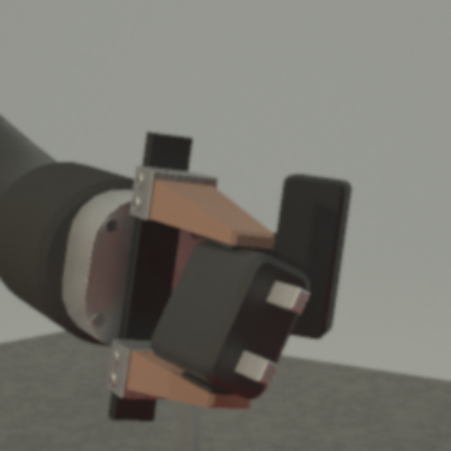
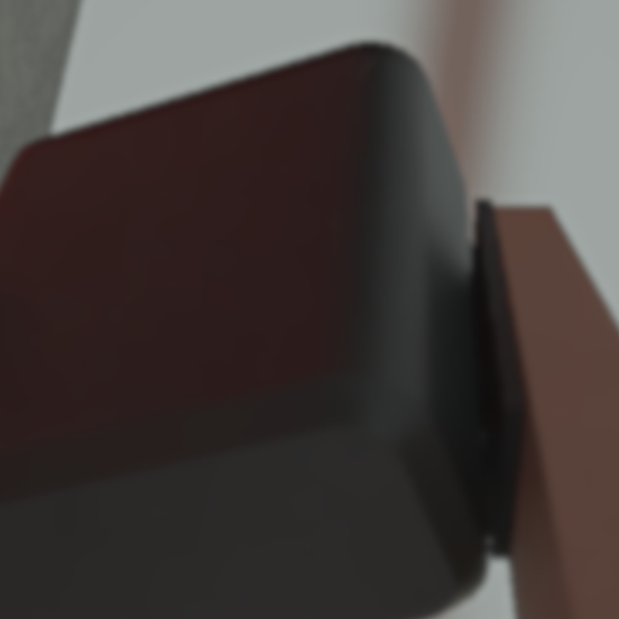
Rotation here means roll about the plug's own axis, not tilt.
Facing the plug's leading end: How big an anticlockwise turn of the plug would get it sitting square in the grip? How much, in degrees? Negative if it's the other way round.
19
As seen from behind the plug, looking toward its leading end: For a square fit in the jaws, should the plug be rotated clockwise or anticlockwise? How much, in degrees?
Clockwise, 19°
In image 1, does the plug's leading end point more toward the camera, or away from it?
Toward
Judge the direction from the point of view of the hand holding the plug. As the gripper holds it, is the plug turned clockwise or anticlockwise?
Anticlockwise
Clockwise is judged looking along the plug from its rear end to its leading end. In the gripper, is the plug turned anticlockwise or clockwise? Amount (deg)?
Anticlockwise, 19°
